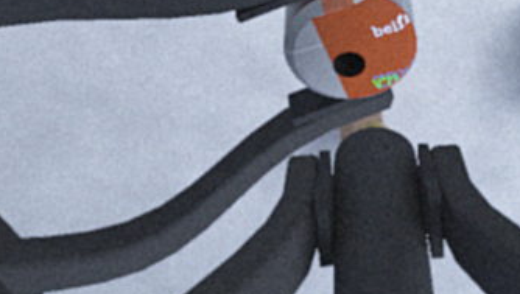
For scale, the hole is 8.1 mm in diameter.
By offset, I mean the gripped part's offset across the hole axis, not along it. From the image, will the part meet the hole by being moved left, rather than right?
Yes
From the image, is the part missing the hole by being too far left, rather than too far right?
No
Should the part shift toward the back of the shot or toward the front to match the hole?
Toward the back
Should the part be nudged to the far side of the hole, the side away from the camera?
Yes
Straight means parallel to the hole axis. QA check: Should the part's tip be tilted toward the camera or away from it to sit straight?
The tip should be tilted 8° toward the camera.
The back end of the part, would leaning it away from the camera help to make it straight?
Yes
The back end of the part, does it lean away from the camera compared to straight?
No
